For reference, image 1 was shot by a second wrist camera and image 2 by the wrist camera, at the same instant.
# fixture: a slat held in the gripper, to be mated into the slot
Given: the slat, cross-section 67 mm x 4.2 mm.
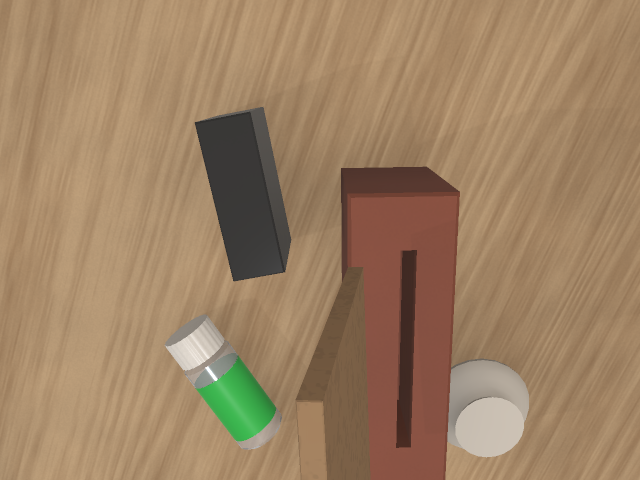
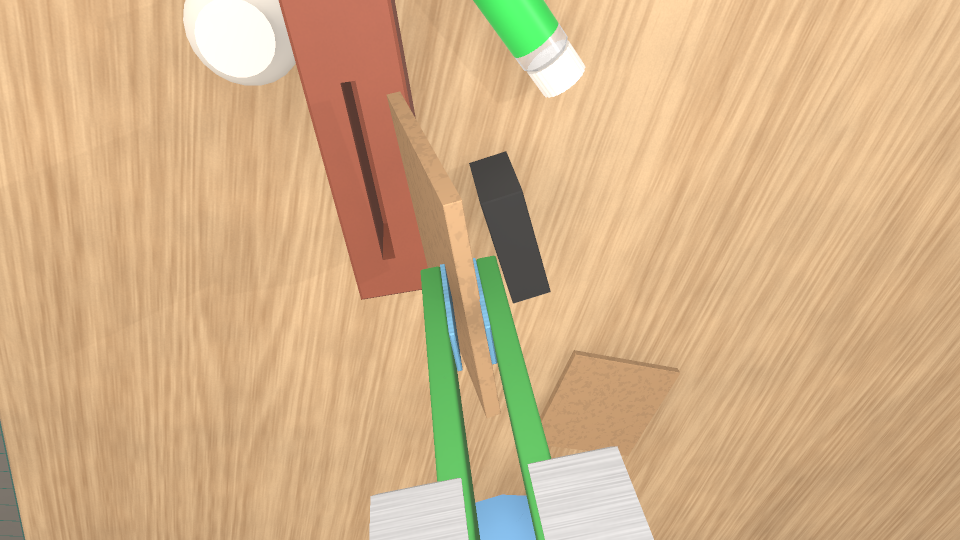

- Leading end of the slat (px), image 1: (359, 379)
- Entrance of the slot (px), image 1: (405, 354)
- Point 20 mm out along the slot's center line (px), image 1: (416, 387)
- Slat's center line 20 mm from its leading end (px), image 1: (352, 417)
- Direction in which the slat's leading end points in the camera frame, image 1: [0.16, -0.23, 0.96]
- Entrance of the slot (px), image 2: (370, 178)
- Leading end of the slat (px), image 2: (415, 190)
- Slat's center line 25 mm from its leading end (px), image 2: (432, 228)
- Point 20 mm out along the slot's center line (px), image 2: (368, 204)
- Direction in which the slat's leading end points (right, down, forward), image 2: [-0.28, -0.54, 0.79]
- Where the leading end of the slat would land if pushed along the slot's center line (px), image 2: (414, 171)
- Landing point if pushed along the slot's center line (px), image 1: (356, 354)
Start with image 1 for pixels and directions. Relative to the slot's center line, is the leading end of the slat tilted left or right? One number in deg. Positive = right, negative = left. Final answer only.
8
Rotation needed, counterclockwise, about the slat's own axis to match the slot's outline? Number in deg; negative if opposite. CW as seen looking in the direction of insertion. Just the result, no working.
-2
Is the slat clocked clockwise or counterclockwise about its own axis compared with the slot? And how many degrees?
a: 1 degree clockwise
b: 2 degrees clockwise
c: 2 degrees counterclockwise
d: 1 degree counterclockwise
c
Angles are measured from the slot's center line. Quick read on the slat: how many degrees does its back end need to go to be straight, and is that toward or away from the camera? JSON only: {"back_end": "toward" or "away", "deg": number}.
{"back_end": "away", "deg": 4}
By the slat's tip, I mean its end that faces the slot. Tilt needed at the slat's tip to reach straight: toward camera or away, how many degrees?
Toward, 4°
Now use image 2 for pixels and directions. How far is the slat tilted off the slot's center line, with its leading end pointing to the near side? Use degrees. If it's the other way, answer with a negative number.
1
